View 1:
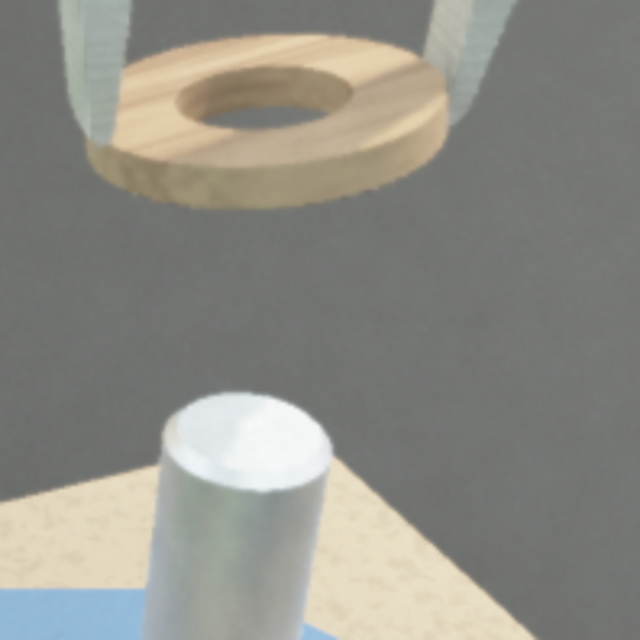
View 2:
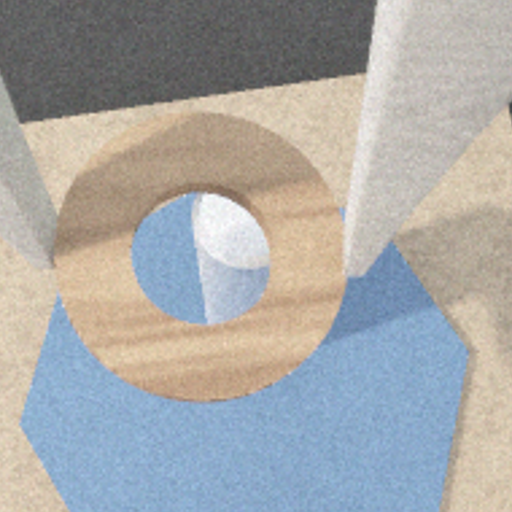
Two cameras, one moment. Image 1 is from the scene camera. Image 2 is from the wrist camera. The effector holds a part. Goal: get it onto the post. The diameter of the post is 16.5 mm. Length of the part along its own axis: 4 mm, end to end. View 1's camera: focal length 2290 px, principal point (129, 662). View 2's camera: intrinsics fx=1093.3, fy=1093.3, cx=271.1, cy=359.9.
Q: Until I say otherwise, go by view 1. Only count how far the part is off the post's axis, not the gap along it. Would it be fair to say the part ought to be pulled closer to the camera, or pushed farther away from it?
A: pulled
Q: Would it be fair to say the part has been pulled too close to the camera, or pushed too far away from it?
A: pushed
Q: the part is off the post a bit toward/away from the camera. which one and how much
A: away, 16.6 mm
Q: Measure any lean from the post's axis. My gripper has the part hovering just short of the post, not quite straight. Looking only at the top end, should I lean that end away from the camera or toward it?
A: Toward the camera.
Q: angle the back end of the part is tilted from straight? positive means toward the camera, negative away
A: -2.7°
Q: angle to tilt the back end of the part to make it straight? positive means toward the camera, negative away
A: +2.7°
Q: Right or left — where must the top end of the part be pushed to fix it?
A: It must be pushed to the right.
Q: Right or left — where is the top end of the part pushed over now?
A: It is pushed over to the left.
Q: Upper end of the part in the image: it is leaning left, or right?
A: left
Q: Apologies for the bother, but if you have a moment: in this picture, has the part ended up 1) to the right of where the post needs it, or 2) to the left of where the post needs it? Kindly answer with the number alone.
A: 2
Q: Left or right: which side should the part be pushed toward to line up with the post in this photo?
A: right
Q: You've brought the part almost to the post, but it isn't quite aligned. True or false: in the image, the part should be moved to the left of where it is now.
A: False
